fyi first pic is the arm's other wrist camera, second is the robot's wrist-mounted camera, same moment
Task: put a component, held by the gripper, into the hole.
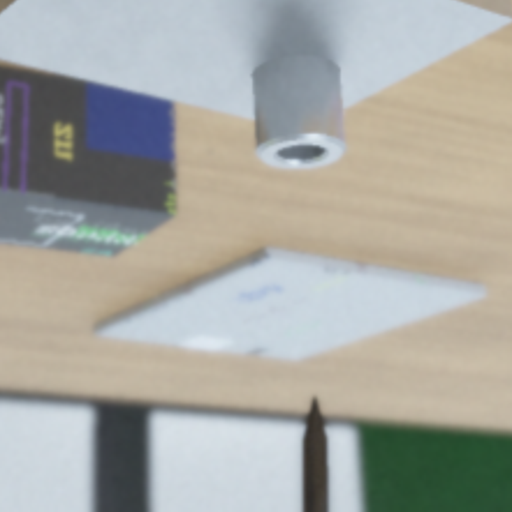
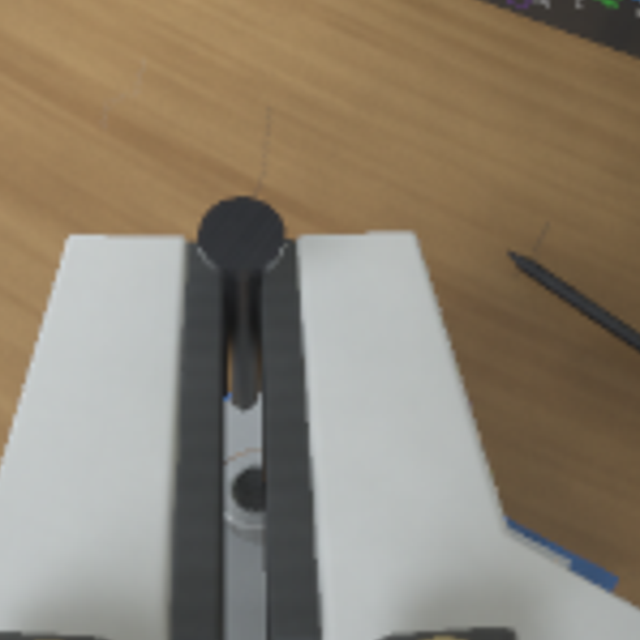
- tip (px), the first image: (314, 395)
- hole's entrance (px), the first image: (301, 154)
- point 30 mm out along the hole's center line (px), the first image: (324, 496)
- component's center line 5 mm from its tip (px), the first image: (315, 456)
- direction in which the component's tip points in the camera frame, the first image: [0.02, -0.91, 0.41]
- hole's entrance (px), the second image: (256, 488)
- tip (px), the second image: (244, 410)
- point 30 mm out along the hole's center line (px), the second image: (236, 408)
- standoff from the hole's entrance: 21 mm
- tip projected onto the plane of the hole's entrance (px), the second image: (257, 467)
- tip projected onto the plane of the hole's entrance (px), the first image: (299, 163)
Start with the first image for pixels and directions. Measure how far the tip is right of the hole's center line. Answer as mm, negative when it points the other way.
0
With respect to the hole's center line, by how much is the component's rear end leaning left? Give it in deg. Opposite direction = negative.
+3
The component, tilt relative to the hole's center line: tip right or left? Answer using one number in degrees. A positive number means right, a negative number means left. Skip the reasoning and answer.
+3
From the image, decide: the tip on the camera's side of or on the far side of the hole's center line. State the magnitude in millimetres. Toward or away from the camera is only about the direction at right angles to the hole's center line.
2 mm to the far side
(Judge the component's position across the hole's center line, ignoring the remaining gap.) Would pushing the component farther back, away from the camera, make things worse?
Yes
